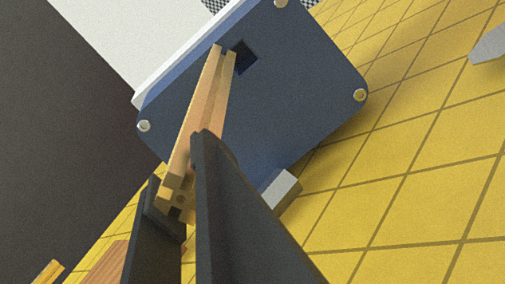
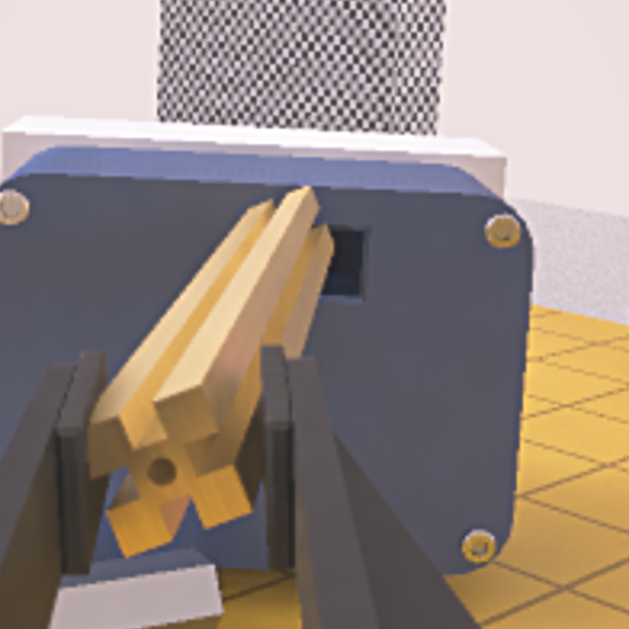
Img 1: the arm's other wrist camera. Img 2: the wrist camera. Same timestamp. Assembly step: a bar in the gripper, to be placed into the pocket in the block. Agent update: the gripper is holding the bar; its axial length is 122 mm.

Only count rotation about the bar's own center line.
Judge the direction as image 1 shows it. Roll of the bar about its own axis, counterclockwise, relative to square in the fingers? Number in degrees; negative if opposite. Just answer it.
21
